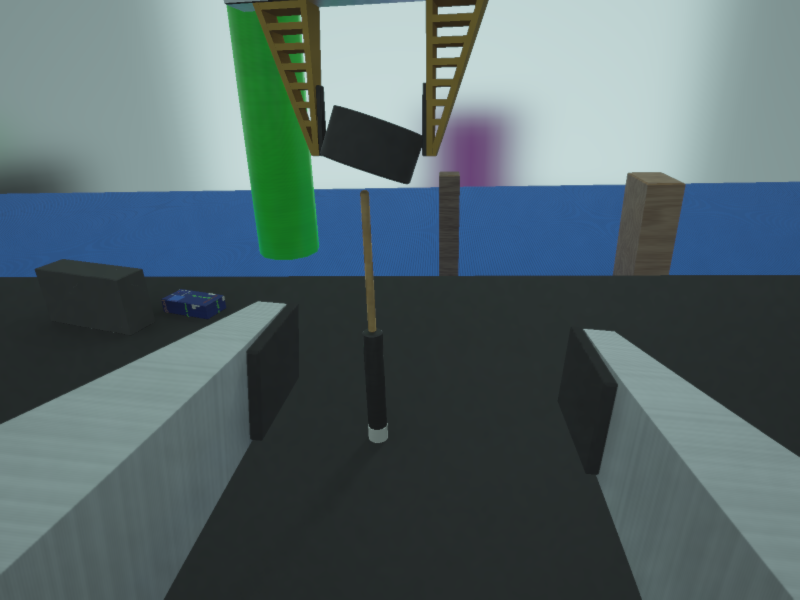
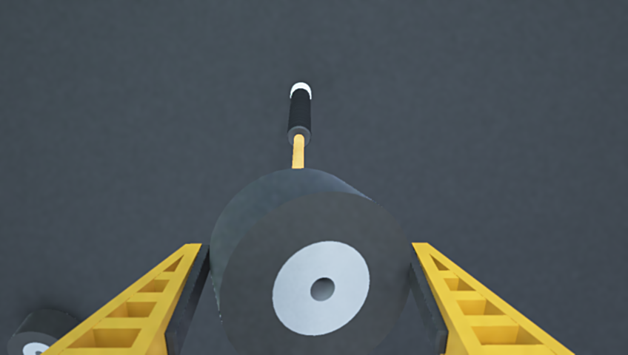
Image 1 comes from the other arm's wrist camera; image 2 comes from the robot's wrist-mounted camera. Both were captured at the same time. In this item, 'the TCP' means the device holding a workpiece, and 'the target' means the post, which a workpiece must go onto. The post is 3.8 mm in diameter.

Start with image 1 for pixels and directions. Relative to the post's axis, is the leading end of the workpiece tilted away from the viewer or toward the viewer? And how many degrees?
toward, 7.4 degrees
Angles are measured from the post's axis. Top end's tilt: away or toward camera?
away
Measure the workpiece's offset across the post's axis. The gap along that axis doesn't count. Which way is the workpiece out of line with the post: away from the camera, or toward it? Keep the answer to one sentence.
It is out of line away from the camera.
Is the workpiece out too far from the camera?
Yes
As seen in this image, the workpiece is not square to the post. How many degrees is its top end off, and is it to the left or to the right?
20.6 degrees, to the right
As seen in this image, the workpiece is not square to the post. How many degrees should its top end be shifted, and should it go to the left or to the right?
20.6 degrees, to the left
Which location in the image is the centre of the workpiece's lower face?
x=365, y=169
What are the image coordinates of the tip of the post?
x=364, y=190
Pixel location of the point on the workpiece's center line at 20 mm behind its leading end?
x=379, y=122
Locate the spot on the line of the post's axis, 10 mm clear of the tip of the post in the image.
x=363, y=166
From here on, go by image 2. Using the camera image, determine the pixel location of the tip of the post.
x=294, y=238
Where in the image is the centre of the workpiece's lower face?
x=293, y=248
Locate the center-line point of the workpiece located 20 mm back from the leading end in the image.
x=322, y=289
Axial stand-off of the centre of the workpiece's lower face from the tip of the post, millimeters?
8 mm
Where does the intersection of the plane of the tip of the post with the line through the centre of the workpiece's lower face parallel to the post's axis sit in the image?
x=294, y=229
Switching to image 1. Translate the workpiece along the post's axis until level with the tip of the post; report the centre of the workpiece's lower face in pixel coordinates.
x=366, y=189
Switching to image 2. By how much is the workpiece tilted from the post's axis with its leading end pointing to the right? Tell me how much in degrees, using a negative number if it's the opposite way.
-17.0
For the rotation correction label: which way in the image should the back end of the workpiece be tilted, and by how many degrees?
Left, 17.0°
